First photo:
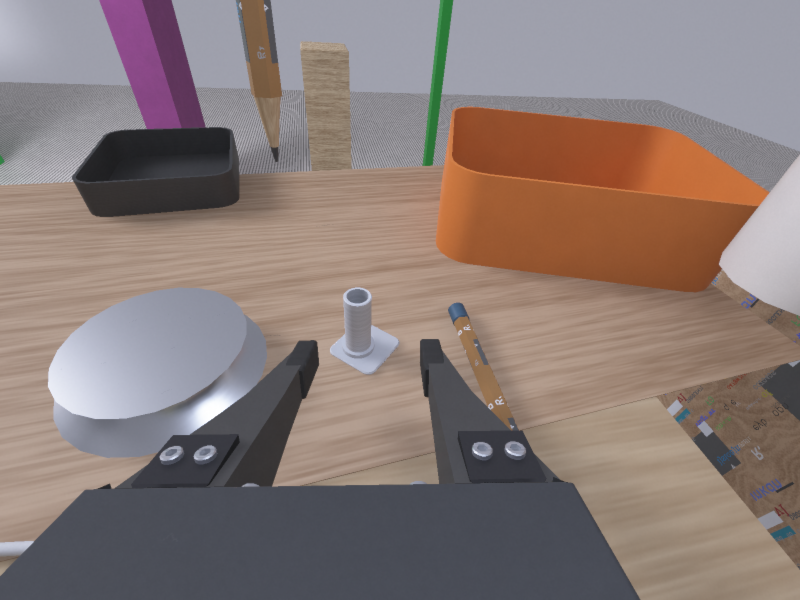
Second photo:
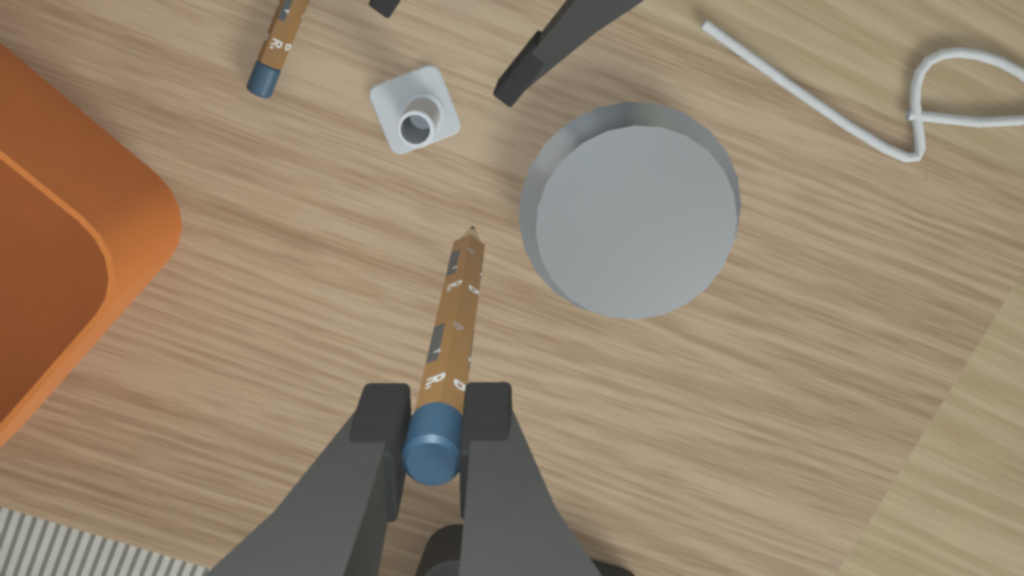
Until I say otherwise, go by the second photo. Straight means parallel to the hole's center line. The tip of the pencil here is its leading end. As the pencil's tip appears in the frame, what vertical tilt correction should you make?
Tip tilted down
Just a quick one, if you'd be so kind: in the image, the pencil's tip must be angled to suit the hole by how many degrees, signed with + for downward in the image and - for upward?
+2°
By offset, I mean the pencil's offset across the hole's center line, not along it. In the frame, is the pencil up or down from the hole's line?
It's down from the line in the frame.
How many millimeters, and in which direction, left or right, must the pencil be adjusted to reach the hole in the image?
23.7 mm, left
